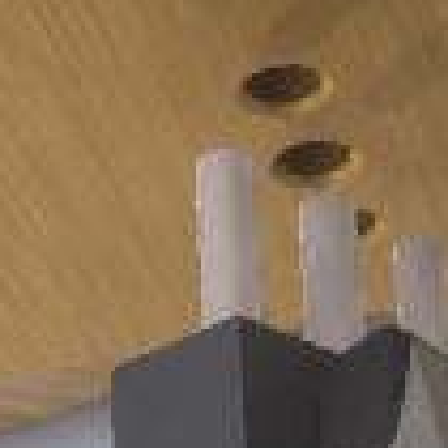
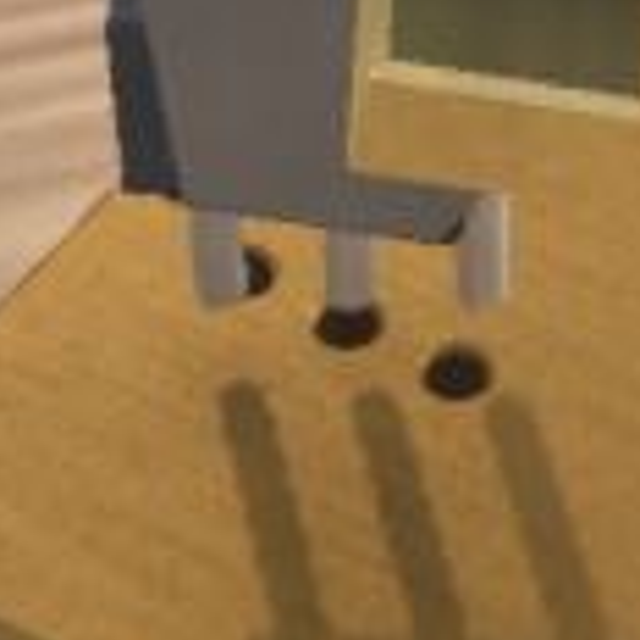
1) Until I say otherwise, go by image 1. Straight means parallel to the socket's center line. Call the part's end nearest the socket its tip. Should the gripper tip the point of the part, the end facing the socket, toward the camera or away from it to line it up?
Away from it
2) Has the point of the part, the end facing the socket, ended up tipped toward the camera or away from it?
Toward the camera
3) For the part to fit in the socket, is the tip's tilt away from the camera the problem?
No
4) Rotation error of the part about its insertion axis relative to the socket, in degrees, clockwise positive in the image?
-30
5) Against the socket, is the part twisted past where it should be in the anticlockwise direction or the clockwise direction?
anticlockwise
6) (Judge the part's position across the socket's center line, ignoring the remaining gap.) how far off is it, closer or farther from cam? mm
closer, 0.7 mm
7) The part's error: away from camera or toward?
Toward the camera.
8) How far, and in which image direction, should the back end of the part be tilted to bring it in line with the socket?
2° to the right
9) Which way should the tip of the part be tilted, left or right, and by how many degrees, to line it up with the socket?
Left, 2 degrees
